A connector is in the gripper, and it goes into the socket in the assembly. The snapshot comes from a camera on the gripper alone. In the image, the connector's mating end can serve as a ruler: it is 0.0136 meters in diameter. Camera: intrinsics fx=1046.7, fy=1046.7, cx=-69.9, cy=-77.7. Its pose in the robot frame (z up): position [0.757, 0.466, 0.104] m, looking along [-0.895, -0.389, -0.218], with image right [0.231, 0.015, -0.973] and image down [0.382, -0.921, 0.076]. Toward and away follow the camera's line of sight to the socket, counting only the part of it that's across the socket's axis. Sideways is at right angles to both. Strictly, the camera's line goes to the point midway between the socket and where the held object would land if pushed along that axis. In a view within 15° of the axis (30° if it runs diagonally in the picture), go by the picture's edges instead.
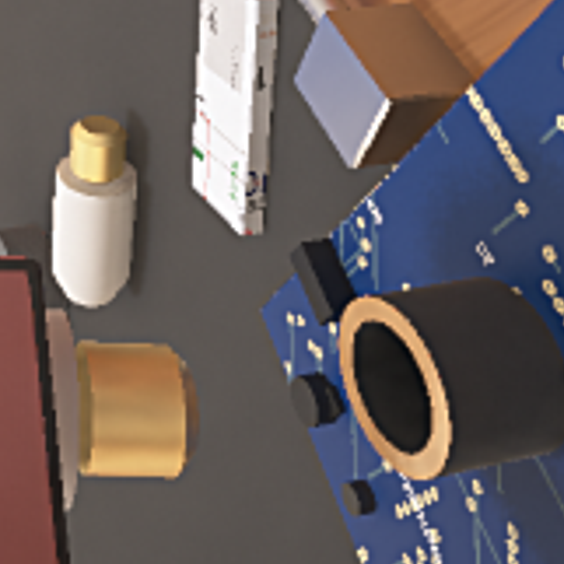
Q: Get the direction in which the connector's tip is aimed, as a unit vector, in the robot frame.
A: [0.22, -0.04, -0.98]

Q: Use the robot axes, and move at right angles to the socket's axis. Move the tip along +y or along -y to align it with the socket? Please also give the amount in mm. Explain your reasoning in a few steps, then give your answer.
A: Move down in the image ≈ 1.5 mm, along [0.78, -0.63, 0.00]
Move farther from the camera ≈ -6.7 mm, along [-0.63, -0.78, 0.00]
y: 1.5 × -0.63 + -6.7 × -0.78 = 4.3 mm
=> +y, 4.3 mm

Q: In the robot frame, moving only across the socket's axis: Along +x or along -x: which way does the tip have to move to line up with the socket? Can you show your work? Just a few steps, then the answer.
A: Move down in the image ≈ 1.5 mm, along [0.78, -0.63, 0.00]
Move farther from the camera ≈ -6.7 mm, along [-0.63, -0.78, 0.00]
x: 1.5 × 0.78 + -6.7 × -0.63 = 5.4 mm
=> +x

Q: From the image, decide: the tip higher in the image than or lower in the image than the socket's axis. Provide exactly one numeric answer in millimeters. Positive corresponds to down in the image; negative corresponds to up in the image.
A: -1.5

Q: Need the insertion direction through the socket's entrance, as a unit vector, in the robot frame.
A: [0.00, 0.00, -1.00]

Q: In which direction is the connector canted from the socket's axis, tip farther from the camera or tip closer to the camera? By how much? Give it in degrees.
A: closer, 6°

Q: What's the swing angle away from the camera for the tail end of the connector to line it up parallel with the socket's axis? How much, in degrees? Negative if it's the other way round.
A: -6

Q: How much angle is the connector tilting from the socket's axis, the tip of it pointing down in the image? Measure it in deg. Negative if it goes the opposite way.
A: 11

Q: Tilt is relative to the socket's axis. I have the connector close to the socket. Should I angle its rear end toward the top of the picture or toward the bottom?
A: Bottom

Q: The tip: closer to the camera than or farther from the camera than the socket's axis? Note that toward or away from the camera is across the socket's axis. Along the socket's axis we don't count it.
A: farther

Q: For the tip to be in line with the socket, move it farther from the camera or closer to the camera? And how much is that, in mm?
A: closer, 6.7 mm

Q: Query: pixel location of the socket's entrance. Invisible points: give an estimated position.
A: [390, 385]

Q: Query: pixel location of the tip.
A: [186, 409]

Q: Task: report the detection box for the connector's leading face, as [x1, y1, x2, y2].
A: [175, 364, 199, 456]

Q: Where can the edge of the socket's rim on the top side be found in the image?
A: [367, 320]

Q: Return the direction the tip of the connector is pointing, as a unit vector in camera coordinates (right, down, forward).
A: [1.00, 0.04, 0.03]

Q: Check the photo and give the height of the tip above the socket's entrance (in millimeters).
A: 21.4 mm

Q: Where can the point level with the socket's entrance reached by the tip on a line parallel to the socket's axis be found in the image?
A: [355, 377]

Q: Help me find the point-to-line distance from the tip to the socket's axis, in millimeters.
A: 6.8 mm
